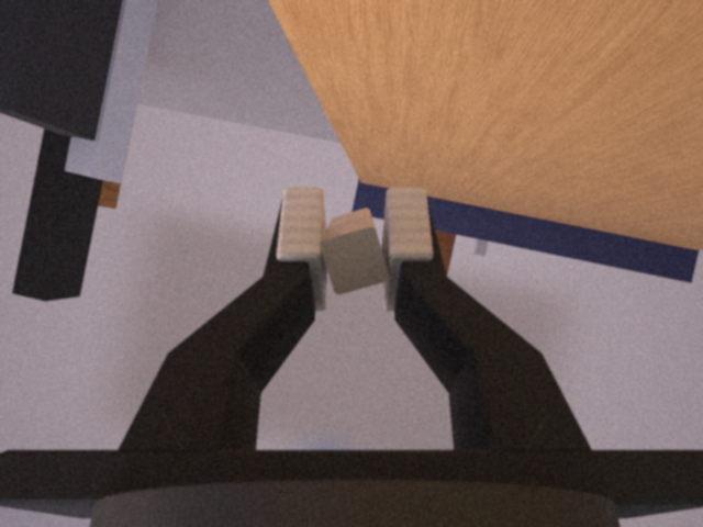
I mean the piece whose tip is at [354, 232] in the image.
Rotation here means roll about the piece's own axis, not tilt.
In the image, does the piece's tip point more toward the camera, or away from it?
away
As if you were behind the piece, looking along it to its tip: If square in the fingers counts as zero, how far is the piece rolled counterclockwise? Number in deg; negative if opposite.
16
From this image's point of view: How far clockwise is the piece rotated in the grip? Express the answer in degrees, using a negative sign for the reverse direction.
-16
